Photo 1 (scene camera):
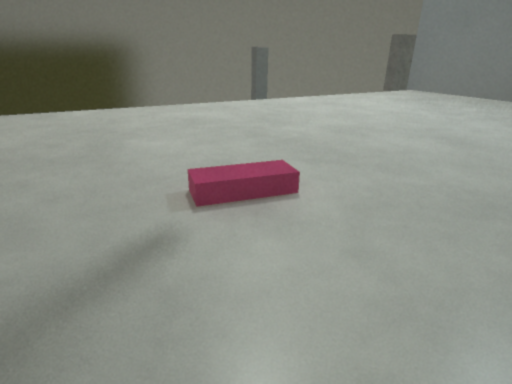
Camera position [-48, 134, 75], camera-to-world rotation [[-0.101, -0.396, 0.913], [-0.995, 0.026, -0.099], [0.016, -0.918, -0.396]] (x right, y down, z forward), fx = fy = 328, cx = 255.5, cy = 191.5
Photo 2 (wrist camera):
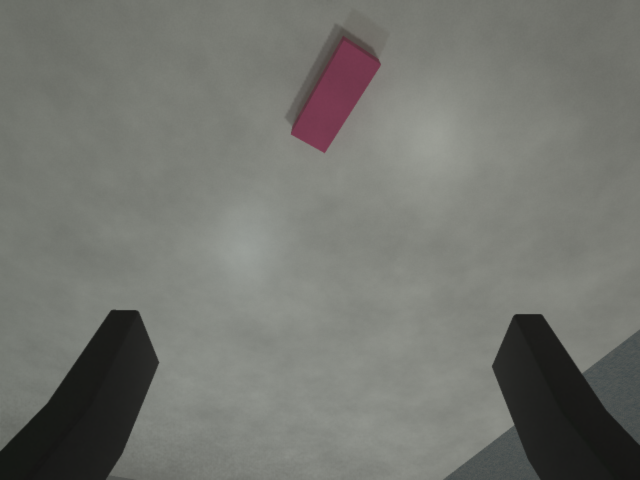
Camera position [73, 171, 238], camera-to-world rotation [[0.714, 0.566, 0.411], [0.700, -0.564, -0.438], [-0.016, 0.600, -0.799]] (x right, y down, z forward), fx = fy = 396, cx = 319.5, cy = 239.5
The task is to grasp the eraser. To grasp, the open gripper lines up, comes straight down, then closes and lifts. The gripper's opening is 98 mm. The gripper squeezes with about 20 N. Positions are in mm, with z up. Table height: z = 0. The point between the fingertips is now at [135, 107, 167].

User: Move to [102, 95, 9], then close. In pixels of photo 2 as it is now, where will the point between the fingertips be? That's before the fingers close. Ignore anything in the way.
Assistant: [270, 102]

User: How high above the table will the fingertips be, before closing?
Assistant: 9 mm

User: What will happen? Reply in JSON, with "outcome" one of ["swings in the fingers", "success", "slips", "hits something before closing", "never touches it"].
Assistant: {"outcome": "hits something before closing"}
